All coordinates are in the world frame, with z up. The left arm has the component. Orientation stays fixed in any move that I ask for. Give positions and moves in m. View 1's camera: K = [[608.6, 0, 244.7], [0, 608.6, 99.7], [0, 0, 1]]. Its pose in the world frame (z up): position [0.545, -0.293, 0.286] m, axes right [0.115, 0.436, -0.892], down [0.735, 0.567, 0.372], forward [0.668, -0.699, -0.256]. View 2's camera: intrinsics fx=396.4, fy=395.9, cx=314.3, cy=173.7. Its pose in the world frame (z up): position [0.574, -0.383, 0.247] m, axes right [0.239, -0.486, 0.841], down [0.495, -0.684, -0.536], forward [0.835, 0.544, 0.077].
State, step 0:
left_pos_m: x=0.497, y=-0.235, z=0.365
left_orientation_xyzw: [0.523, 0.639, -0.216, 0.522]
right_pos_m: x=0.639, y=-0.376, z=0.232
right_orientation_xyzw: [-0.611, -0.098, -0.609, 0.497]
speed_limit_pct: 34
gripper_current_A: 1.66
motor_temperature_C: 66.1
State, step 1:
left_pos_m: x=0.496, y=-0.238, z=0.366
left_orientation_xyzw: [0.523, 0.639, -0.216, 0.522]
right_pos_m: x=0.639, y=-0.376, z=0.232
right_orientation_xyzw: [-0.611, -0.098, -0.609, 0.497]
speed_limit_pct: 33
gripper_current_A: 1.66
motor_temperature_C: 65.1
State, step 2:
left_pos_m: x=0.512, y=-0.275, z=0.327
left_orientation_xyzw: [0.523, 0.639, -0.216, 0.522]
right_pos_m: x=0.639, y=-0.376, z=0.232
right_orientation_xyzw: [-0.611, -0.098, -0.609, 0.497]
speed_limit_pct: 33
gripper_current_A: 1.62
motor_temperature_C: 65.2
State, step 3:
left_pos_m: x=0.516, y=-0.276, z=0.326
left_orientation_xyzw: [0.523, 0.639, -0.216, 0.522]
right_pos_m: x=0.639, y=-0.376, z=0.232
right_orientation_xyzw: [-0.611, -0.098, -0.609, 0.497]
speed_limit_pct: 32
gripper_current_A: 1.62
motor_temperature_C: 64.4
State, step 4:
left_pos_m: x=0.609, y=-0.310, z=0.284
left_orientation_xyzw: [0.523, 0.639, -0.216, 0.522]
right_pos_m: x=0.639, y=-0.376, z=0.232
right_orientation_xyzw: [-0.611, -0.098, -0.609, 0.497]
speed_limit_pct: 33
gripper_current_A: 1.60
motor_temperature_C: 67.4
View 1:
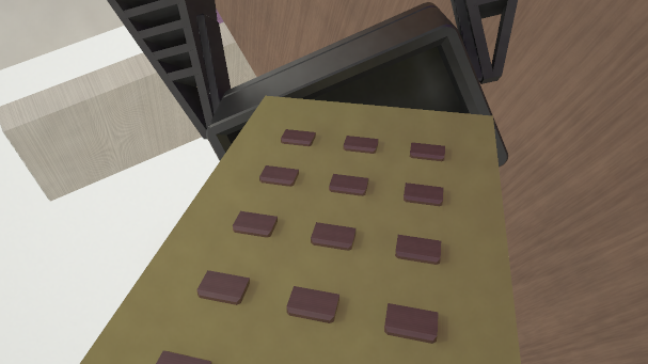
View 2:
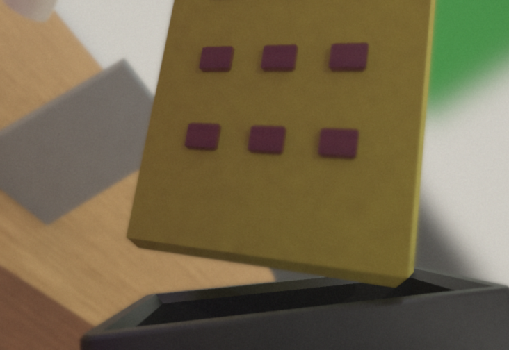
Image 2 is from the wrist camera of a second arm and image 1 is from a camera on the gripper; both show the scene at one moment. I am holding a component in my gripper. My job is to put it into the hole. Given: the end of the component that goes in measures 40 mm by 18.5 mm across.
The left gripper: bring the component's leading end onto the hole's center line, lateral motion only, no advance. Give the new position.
x=0.610, y=-0.311, z=0.287
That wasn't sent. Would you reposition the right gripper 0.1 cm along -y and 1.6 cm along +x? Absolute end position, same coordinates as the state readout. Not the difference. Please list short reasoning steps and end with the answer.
Now at x=0.639, y=-0.376, z=0.232
Move by x=0.016, y=-0.001, z=0.000
x: 0.639 + 0.016 = 0.655
y: -0.376 - 0.001 = -0.377
z: 0.232 + 0.000 = 0.232
Final answer: x=0.655, y=-0.377, z=0.232
